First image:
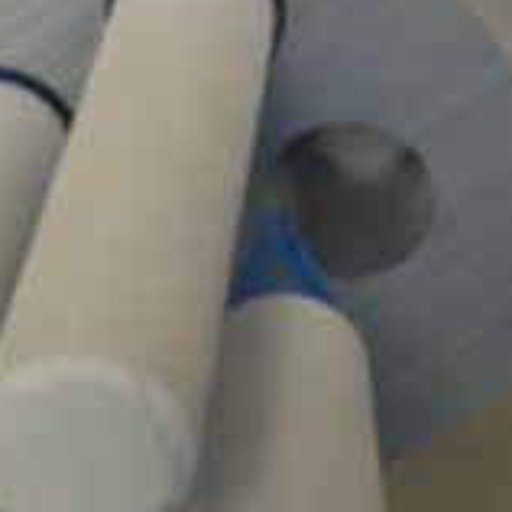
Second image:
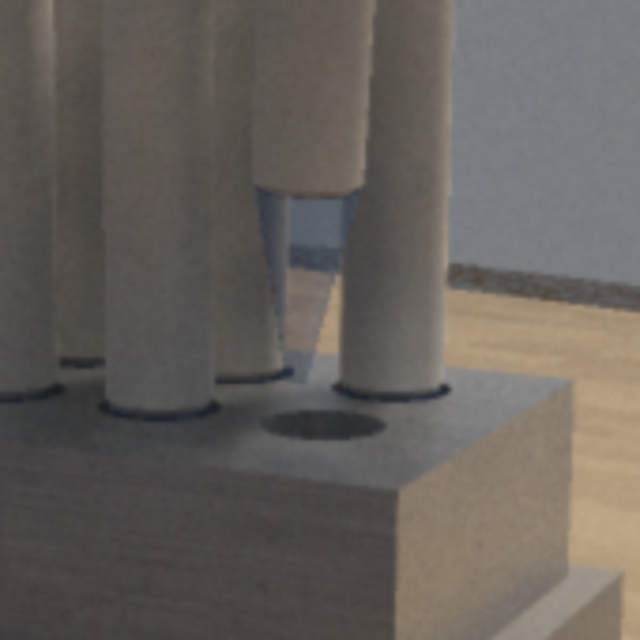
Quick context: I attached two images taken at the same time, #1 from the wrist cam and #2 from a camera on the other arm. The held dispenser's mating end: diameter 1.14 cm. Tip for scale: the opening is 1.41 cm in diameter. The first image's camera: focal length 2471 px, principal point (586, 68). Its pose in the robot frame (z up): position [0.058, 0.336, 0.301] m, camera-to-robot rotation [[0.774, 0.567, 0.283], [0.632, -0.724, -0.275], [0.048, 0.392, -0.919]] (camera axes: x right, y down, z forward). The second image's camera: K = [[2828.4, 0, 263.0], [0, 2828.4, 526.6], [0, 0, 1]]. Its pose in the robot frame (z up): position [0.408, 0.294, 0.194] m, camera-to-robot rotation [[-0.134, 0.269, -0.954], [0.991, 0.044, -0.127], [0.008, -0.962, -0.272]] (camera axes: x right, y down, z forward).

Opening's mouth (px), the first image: (348, 201)
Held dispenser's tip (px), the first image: (274, 223)
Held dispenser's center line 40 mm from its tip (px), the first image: (287, 503)
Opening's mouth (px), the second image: (323, 425)
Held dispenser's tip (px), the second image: (296, 381)
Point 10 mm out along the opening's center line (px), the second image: (324, 336)
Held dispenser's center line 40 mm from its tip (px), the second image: (315, 23)
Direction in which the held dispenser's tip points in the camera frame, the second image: [-0.05, 0.94, 0.35]
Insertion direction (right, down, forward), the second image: [-0.01, 0.96, 0.27]
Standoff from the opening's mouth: 4 mm
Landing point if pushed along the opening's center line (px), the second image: (295, 414)
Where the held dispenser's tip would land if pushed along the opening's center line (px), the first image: (277, 202)
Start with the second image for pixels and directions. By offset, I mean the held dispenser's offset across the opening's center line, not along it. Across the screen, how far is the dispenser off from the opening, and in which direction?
3 mm to the left
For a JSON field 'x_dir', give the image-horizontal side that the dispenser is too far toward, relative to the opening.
left
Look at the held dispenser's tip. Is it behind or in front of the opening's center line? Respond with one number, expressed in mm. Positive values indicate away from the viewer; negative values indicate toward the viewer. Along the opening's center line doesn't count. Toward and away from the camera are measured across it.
5
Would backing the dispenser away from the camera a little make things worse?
Yes
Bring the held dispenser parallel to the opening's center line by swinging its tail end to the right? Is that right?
No
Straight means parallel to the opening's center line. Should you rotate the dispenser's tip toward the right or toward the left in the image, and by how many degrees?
Toward the right, 2°
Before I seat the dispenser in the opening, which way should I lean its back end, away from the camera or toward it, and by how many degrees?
Away from the camera, by 4 degrees.
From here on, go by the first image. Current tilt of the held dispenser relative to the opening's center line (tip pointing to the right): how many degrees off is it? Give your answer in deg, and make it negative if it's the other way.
-5
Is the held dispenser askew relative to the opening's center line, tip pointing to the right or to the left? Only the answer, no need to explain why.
Left
